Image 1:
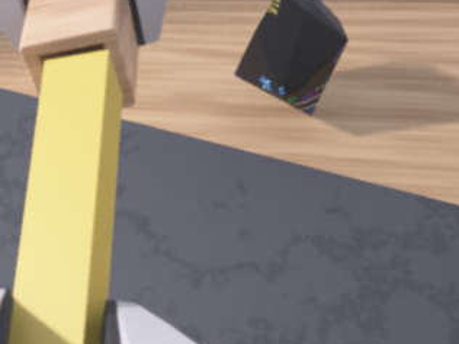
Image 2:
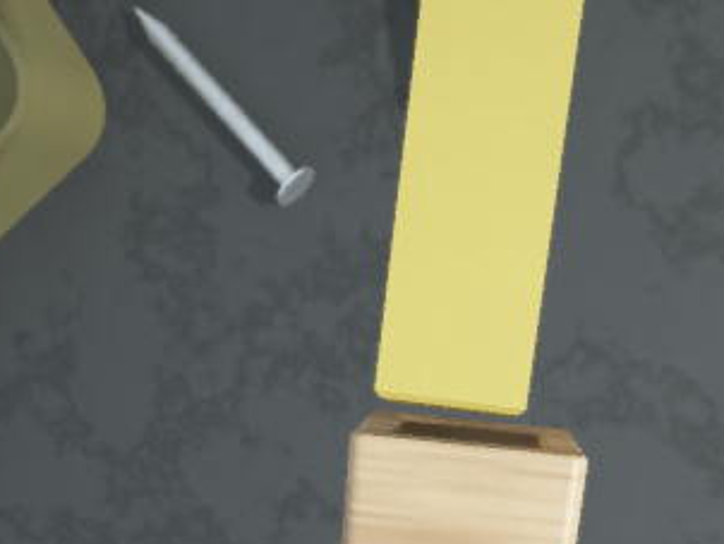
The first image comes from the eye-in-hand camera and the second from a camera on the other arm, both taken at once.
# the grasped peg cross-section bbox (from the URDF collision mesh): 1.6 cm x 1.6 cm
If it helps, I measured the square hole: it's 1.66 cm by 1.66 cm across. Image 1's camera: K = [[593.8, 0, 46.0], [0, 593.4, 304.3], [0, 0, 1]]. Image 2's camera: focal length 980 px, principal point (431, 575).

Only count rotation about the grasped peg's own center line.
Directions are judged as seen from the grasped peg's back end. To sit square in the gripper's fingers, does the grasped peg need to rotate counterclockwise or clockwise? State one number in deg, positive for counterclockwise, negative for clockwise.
-20.1
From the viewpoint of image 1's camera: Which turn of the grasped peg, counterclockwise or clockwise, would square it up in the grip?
Clockwise
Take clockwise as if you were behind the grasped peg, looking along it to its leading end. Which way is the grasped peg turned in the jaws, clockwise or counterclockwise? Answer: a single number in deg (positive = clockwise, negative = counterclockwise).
-20.1
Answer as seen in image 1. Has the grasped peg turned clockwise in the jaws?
No
